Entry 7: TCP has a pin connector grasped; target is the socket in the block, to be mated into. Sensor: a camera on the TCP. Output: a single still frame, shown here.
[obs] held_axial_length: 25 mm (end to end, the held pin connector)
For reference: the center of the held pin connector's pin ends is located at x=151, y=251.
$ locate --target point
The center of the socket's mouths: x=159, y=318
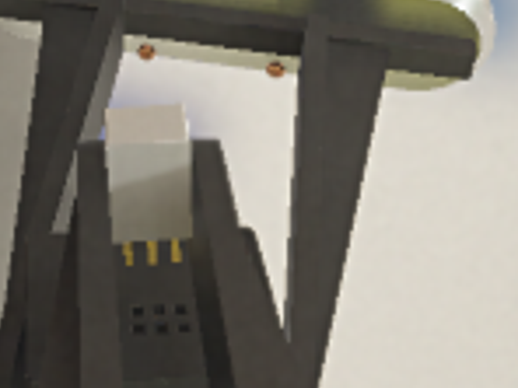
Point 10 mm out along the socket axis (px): x=160, y=271
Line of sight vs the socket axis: 42 degrees
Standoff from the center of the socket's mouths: 13 mm
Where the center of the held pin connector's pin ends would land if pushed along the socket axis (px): x=150, y=314
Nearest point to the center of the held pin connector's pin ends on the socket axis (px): x=161, y=256

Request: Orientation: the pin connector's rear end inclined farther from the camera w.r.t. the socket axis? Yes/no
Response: No

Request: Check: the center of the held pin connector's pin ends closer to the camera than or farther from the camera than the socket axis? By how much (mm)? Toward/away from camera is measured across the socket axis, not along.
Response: 1 mm farther

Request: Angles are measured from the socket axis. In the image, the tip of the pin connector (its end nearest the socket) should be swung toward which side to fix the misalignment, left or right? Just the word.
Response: left

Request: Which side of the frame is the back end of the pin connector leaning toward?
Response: Left
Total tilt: 4 degrees
